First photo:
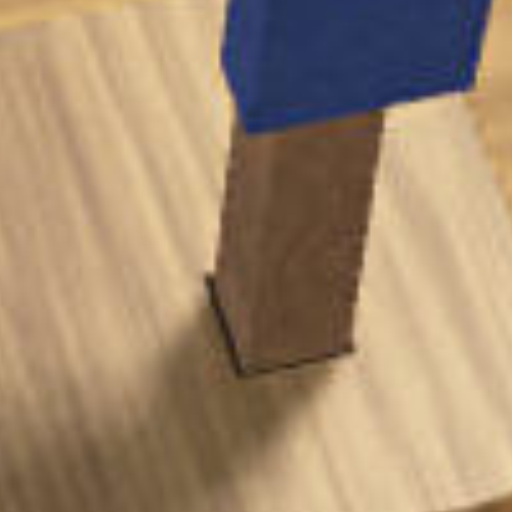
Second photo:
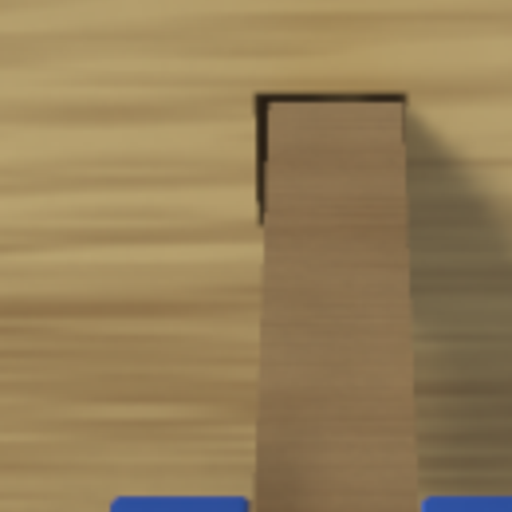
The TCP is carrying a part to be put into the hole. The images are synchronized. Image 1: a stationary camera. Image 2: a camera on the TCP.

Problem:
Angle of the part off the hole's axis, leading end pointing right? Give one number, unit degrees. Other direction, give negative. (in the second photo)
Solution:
0
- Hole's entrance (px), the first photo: [279, 313]
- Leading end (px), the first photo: [281, 316]
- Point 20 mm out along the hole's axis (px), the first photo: [296, 185]
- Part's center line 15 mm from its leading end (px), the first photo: [294, 220]
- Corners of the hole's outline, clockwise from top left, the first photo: [201, 274], [319, 249], [357, 353], [238, 378]
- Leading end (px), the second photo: [336, 161]
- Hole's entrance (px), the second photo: [330, 160]
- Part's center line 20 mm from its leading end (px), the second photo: [336, 322]
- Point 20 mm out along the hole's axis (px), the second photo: [330, 321]
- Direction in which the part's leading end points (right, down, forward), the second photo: [0.00, -0.67, 0.74]
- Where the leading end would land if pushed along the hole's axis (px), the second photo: [336, 160]
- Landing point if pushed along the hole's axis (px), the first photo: [280, 317]
